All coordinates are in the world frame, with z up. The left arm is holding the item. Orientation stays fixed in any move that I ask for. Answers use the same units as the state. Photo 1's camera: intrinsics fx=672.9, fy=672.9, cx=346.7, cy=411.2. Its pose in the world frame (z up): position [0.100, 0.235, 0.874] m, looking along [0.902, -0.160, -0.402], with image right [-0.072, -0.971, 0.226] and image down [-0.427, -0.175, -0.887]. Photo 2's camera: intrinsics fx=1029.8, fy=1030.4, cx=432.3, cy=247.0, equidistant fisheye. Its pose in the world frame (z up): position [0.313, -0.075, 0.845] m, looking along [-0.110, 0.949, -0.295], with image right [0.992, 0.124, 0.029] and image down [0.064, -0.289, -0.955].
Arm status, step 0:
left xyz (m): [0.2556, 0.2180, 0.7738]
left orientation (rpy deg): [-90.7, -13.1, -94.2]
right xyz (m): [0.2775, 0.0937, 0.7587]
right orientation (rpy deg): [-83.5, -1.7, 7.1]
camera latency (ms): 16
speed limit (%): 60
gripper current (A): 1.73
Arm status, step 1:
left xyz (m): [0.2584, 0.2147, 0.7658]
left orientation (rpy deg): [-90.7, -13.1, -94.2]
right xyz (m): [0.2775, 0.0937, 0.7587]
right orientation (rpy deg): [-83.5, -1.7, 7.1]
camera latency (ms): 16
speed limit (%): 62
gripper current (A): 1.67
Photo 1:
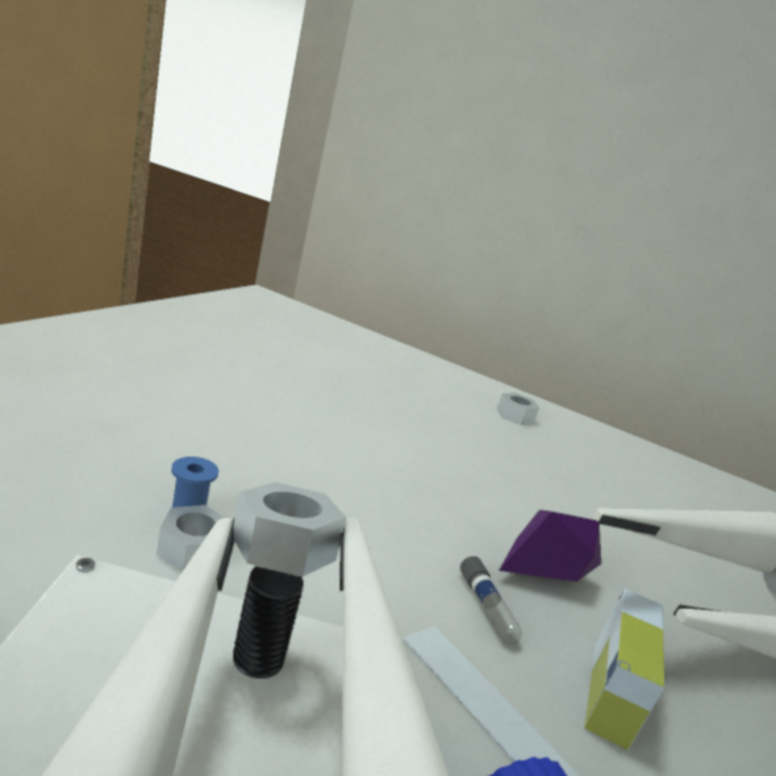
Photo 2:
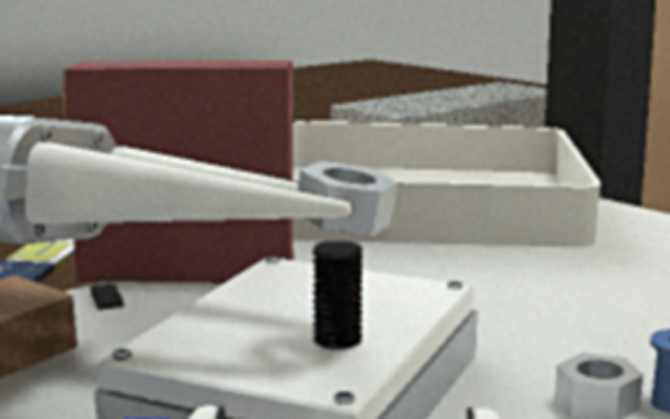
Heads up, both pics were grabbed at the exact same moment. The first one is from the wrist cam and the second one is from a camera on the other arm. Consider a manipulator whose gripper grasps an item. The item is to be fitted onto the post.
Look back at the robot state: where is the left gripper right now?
[0.2584, 0.2147, 0.7658]
